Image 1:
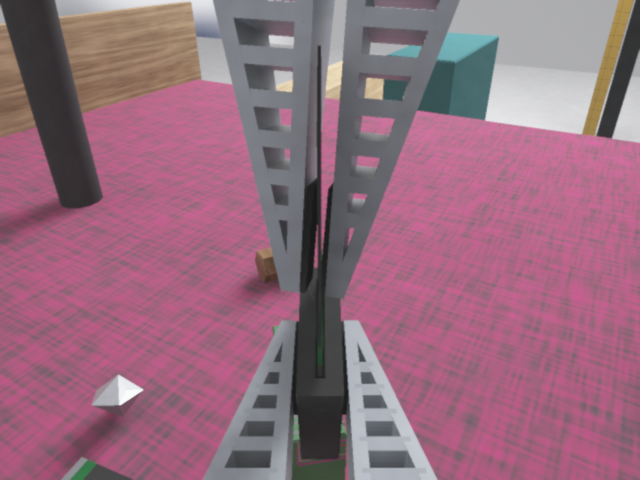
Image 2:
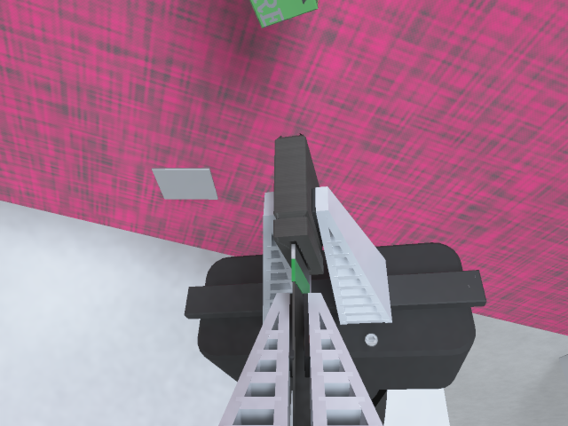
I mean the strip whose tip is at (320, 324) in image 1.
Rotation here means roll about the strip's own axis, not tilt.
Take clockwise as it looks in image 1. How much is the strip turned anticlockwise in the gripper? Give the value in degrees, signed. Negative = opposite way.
10
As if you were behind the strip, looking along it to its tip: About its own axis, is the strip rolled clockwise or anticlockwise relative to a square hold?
Anticlockwise
